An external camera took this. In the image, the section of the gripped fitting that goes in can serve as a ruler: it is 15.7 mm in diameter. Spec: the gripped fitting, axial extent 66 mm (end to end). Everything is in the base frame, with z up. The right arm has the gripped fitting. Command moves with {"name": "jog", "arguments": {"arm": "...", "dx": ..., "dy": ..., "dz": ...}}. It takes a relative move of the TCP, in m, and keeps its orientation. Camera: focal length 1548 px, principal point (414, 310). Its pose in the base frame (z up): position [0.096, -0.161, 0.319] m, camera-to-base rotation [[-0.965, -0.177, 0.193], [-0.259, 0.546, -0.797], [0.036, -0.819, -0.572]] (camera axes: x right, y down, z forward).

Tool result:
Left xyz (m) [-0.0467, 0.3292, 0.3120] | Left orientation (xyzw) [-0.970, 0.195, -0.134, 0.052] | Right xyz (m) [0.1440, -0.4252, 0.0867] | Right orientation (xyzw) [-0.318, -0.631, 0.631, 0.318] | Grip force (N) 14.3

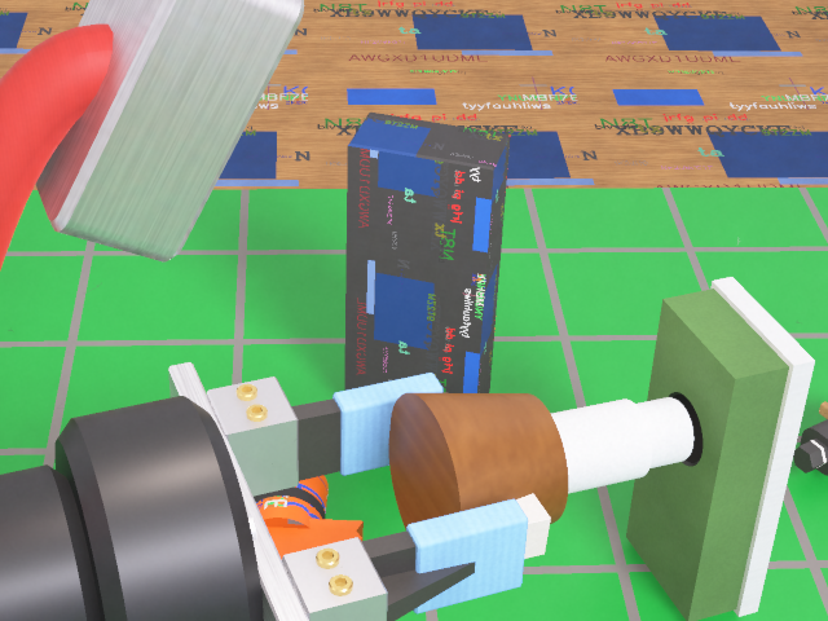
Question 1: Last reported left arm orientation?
[-0.970, 0.195, -0.134, 0.052]

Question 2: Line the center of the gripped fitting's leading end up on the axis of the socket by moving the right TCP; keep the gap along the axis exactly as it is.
{"name": "jog", "arguments": {"arm": "right", "dx": 0.0027, "dy": -0.0037, "dz": -0.0050}}
